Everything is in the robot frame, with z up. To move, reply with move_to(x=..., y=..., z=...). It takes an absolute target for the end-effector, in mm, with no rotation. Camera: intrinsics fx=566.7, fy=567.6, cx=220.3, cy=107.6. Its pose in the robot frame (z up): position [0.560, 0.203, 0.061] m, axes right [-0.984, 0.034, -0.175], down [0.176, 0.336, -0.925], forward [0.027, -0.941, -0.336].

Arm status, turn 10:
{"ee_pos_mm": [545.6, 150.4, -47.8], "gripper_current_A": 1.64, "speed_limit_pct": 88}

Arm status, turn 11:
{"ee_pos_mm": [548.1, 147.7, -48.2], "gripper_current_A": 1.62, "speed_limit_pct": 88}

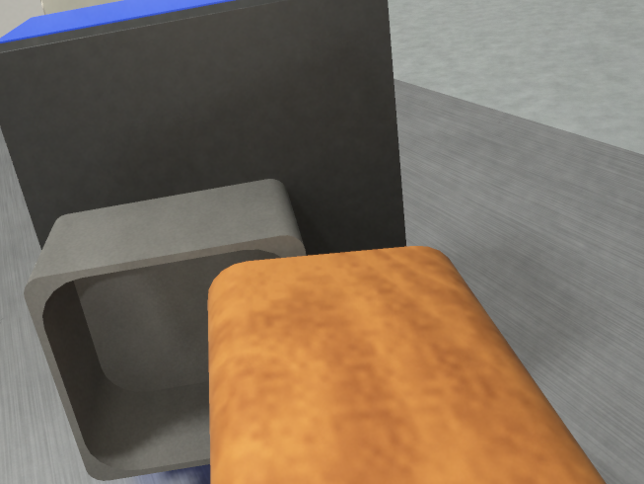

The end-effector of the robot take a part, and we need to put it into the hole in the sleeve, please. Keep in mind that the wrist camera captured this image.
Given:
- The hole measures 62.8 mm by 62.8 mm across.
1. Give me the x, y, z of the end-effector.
[548.1, 147.7, -48.2]

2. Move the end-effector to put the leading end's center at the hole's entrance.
move_to(x=584.3, y=145.3, z=-47.9)

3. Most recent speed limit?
88%
